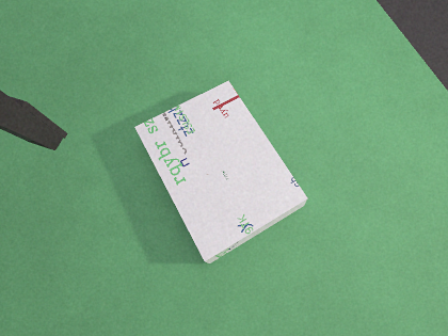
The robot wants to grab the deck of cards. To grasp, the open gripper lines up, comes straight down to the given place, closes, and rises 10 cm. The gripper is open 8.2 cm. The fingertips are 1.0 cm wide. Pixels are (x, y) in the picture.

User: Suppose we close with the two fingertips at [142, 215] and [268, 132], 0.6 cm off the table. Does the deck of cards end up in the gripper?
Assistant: Yes.
